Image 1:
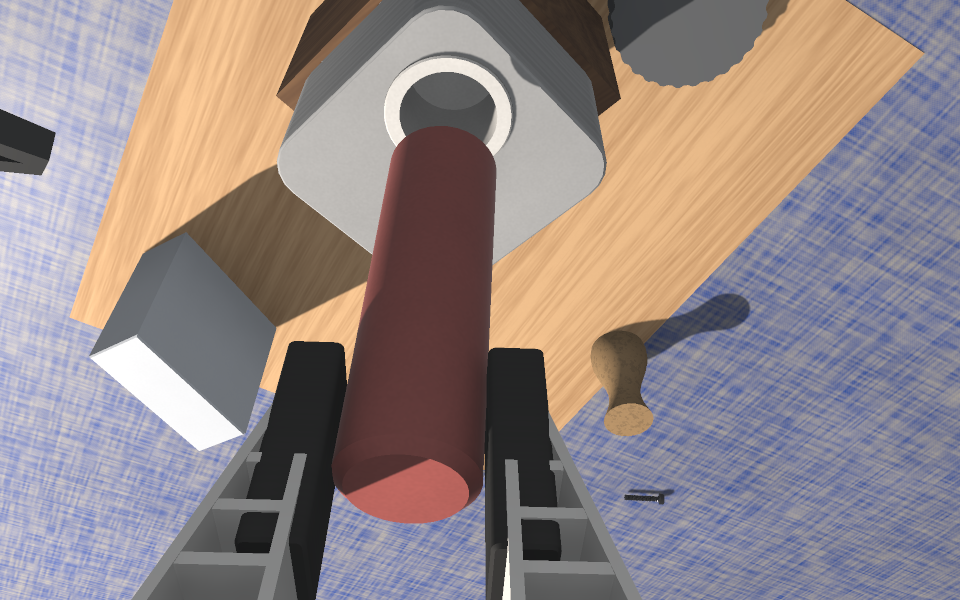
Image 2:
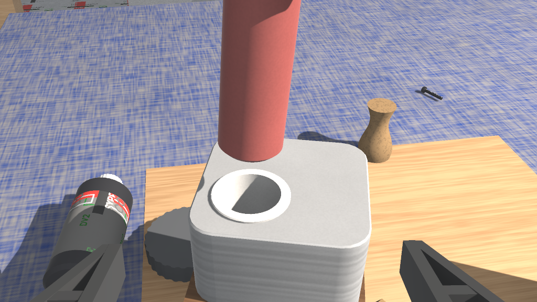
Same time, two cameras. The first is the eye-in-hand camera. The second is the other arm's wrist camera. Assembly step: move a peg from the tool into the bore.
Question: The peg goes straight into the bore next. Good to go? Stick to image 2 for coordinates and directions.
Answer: Not yet. Swing the peg's tail end 4 deg to the left, pivoting on its tip. Then push it straight in.
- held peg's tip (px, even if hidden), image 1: (444, 165)
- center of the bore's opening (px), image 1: (448, 117)
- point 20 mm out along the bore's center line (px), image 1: (444, 162)
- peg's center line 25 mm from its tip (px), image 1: (435, 242)
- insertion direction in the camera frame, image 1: [0.02, -0.65, 0.76]
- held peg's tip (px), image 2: (250, 146)
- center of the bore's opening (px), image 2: (250, 193)
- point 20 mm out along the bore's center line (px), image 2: (250, 149)
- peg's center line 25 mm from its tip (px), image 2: (255, 82)
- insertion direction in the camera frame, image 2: [-0.01, 0.81, 0.58]
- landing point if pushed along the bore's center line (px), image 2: (250, 193)
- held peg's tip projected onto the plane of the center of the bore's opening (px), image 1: (448, 117)
